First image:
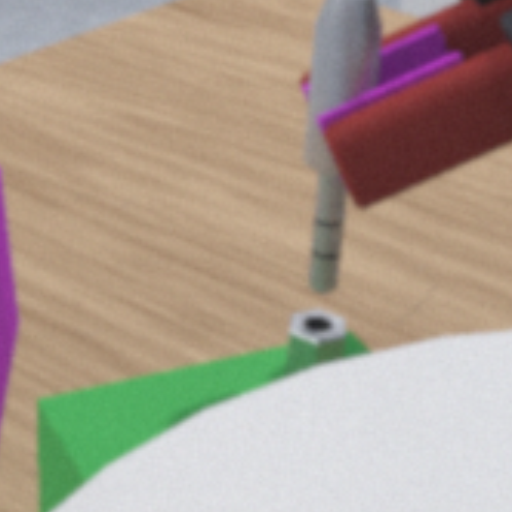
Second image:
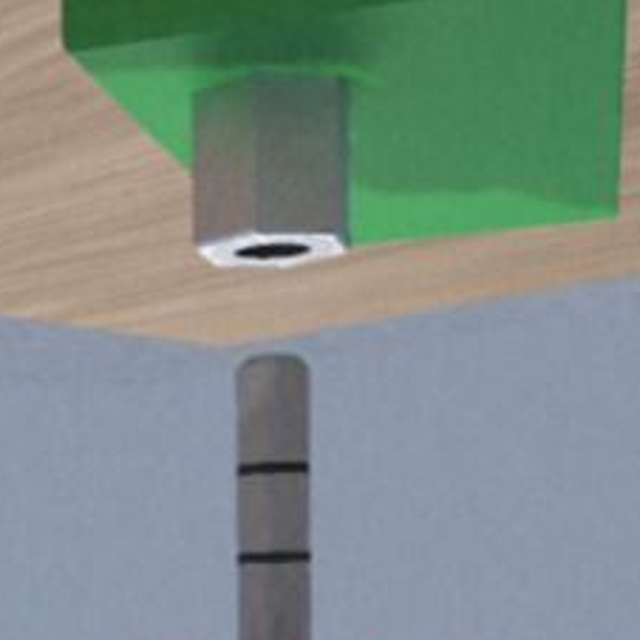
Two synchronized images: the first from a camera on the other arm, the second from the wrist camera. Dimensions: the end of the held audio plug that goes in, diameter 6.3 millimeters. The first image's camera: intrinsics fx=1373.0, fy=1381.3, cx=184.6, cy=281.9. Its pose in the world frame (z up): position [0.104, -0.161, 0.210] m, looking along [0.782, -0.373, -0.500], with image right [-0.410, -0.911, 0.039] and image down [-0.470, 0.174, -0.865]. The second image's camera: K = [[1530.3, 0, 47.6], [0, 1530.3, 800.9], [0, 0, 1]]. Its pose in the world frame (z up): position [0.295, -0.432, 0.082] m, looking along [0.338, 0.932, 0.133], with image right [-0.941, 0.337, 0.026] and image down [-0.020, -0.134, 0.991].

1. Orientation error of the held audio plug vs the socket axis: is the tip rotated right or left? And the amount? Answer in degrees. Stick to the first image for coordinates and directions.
0°
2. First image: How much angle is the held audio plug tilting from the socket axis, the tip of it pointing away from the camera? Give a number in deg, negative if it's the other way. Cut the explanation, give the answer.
0
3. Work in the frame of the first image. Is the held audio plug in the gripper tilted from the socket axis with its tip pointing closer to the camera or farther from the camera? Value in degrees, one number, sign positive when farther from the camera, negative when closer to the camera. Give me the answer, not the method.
0
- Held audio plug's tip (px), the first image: [322, 288]
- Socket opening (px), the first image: [318, 324]
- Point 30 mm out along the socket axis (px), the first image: [330, 200]
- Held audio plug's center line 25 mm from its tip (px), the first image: [332, 183]
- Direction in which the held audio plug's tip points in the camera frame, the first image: [-0.04, 0.87, 0.50]
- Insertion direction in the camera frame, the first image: [-0.04, 0.87, 0.50]
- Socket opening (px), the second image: [272, 250]
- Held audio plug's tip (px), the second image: [272, 357]
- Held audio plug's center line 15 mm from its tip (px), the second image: [273, 534]
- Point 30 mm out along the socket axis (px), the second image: [274, 605]
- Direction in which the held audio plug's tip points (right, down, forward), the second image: [-0.03, -0.99, -0.13]
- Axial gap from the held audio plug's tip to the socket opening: 8.9 mm
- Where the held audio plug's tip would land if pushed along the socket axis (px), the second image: [271, 250]
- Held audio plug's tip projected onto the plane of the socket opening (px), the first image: [318, 324]
